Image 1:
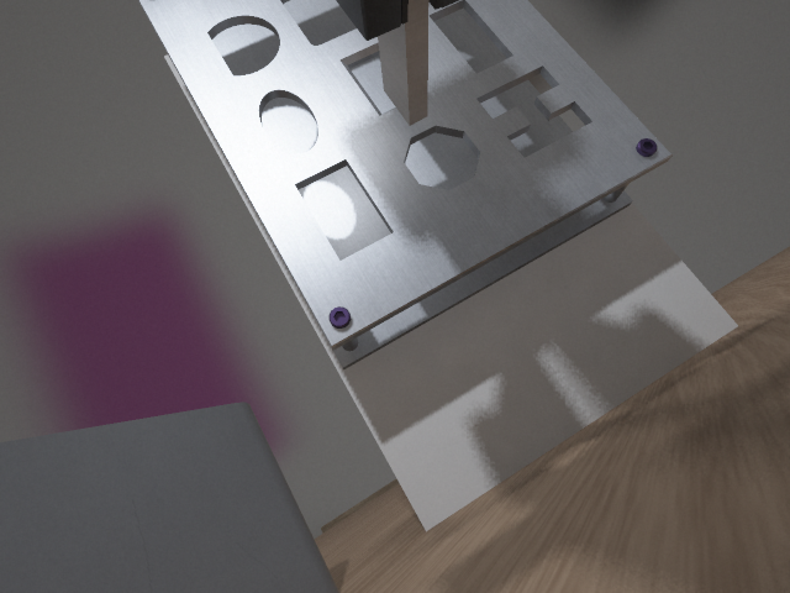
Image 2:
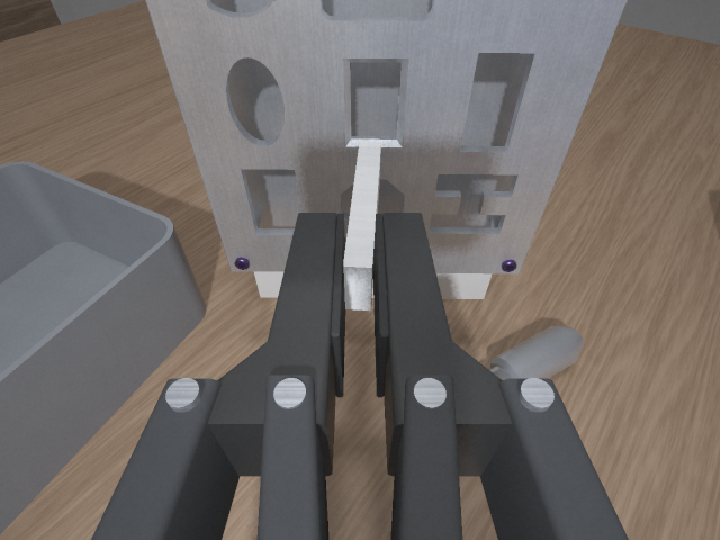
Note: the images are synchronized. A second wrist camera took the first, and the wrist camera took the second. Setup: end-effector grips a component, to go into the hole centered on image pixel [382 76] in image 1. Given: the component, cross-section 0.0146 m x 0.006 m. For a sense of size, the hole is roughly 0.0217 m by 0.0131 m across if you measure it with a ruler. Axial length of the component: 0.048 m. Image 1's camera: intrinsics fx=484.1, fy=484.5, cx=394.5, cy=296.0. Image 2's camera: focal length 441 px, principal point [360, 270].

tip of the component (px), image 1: [405, 103]
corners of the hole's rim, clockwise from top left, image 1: [346, 61], [383, 44], [419, 91], [381, 110]
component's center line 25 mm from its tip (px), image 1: [401, 31]
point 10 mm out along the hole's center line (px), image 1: [381, 49]
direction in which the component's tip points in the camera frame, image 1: [0.06, 0.30, 0.95]
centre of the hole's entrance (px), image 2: [374, 106]
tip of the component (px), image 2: [370, 162]
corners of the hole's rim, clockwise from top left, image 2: [349, 64], [402, 65], [396, 142], [351, 142]
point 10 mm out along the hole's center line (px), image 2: [375, 125]
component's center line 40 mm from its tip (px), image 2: [360, 263]
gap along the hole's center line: 4 mm
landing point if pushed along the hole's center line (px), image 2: [370, 155]
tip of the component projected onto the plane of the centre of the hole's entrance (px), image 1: [405, 112]
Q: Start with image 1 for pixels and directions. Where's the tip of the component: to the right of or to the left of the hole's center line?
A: right
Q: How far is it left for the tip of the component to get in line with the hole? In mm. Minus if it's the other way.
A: 7
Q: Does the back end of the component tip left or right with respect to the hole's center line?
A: left
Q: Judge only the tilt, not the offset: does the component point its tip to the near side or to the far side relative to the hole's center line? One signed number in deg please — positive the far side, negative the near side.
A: 2
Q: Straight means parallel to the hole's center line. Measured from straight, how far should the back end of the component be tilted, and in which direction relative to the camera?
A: 2°, away from the camera
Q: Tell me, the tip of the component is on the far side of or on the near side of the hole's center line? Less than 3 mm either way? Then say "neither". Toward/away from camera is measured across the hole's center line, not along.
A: near side
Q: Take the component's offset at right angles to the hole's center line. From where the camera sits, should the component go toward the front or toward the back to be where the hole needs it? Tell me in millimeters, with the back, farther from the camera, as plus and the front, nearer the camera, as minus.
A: +14 mm
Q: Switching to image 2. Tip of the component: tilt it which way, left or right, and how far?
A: 3° to the left
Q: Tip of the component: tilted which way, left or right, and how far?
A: 3° to the right
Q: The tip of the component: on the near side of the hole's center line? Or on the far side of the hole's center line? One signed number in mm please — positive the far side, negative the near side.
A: 15
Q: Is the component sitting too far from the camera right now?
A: Yes
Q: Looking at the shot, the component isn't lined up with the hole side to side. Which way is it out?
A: Left
